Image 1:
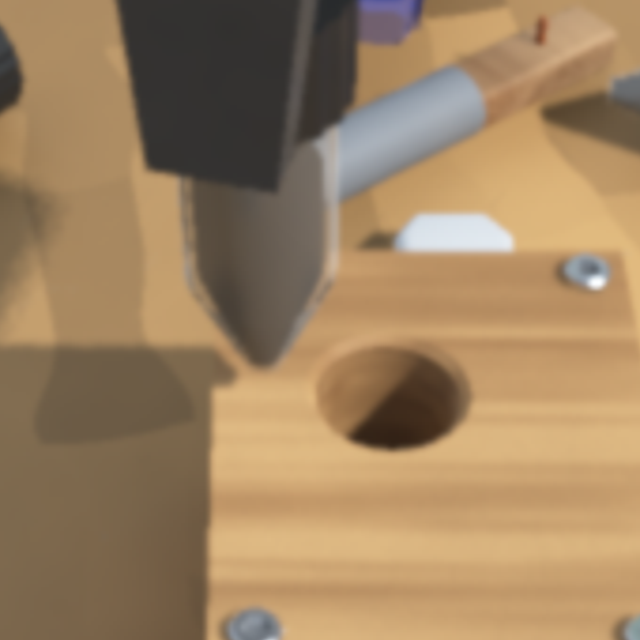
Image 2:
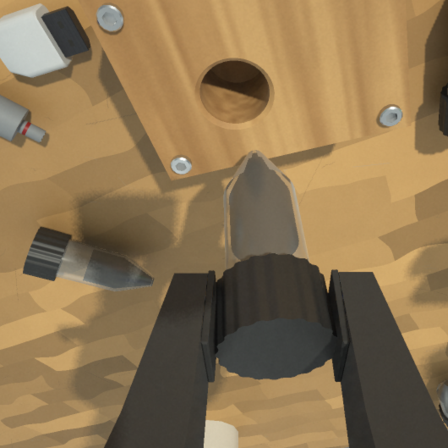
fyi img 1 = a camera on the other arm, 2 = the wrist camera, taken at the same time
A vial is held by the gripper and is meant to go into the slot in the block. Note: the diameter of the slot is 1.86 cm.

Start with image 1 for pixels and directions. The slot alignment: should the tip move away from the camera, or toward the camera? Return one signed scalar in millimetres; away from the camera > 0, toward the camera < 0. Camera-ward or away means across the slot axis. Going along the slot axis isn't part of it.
2.1
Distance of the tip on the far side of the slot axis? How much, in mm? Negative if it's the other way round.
-2.1
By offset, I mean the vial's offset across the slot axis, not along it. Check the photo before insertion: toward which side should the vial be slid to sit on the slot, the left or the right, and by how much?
The right, 15.9 mm
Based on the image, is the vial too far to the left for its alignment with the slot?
Yes
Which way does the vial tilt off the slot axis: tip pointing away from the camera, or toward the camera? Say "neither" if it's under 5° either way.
neither
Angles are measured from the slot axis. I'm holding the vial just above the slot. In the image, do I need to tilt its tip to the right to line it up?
No
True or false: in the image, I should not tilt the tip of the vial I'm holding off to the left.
False
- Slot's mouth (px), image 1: (388, 390)
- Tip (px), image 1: (263, 360)
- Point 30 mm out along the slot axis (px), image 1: (404, 210)
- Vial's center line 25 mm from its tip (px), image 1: (258, 213)
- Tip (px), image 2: (254, 156)
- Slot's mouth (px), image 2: (234, 95)
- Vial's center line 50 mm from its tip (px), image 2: (273, 315)
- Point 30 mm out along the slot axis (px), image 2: (232, 165)
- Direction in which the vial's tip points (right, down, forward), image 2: [-0.07, -0.68, 0.73]
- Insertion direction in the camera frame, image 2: [-0.01, -0.66, 0.75]
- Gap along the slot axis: 6.3 mm
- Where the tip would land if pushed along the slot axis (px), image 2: (254, 143)
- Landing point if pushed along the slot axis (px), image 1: (263, 395)
